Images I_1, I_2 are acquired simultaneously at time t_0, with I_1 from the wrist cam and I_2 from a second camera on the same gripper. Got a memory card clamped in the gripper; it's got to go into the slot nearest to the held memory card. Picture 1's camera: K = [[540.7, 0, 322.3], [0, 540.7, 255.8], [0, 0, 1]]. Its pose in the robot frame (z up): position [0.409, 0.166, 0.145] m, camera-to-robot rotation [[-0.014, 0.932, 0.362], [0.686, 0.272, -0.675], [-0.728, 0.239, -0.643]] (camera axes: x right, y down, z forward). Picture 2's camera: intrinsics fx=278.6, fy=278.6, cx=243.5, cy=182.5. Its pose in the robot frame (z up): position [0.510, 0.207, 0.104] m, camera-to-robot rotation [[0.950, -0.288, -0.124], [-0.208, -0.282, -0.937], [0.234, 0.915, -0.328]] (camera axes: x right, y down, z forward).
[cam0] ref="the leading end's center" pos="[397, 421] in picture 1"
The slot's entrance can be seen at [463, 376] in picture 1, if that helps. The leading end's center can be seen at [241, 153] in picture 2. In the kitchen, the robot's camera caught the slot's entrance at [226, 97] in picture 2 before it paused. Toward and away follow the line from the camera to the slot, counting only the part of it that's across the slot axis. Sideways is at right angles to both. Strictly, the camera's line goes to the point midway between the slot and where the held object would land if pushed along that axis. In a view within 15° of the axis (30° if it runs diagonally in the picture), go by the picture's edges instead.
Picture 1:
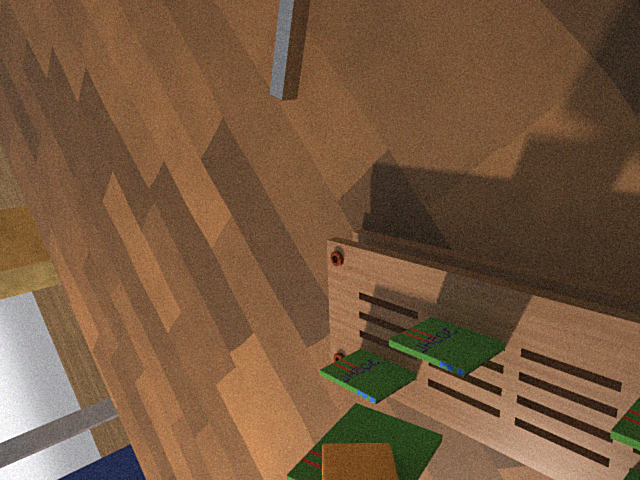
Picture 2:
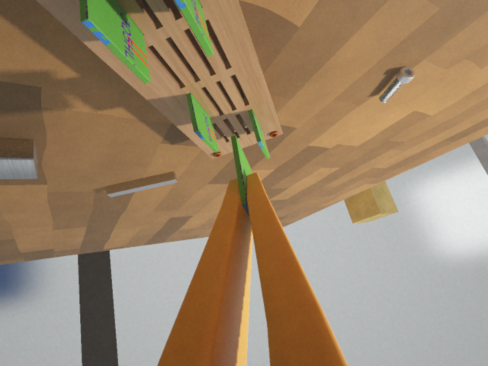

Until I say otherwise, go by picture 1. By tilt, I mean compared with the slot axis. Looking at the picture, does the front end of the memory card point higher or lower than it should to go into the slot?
higher

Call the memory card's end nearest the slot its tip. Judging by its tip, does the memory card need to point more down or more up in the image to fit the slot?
down

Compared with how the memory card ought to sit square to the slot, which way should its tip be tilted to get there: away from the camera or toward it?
Toward it

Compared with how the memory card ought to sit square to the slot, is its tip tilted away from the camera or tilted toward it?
Away from the camera
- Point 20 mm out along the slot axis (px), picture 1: [421, 405]
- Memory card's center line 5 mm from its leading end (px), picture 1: [389, 431]
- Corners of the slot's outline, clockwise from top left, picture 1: [428, 358], [502, 388], [501, 396], [428, 365]
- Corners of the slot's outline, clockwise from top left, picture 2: [214, 82], [220, 80], [237, 109], [232, 111]
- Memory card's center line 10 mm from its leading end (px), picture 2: [244, 171]
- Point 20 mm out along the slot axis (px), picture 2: [236, 133]
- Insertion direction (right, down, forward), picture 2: [-0.23, -0.92, 0.33]
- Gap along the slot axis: 29.9 mm
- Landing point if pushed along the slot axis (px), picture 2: [226, 97]
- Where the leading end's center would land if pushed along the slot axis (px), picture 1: [463, 376]

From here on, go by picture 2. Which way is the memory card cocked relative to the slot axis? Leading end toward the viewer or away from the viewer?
Away
